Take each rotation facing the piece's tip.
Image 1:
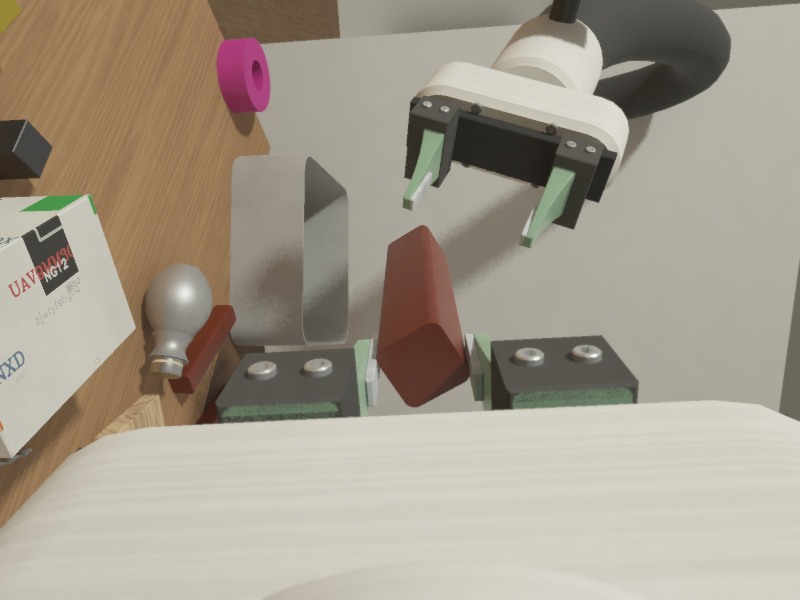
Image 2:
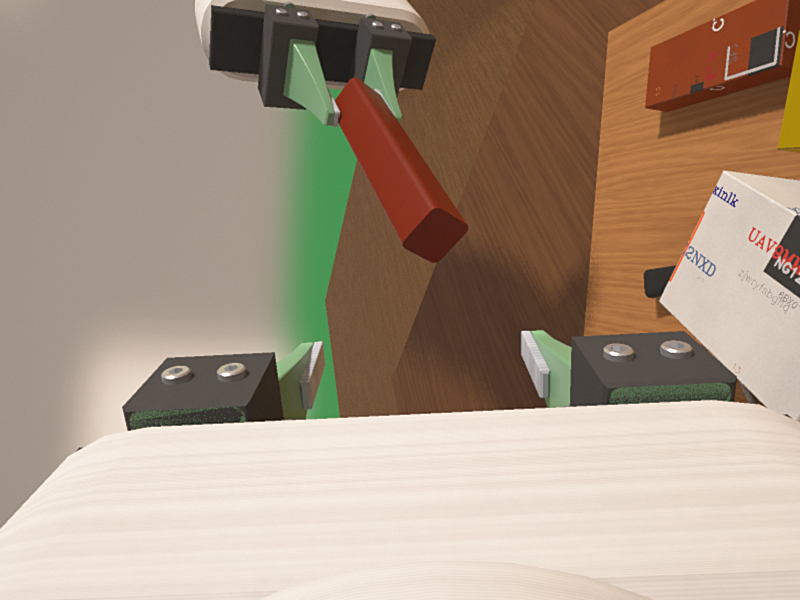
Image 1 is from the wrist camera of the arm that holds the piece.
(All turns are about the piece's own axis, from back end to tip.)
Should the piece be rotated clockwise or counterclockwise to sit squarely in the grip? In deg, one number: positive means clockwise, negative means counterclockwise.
-28

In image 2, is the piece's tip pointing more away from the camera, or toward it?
Toward

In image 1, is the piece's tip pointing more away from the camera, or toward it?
Away
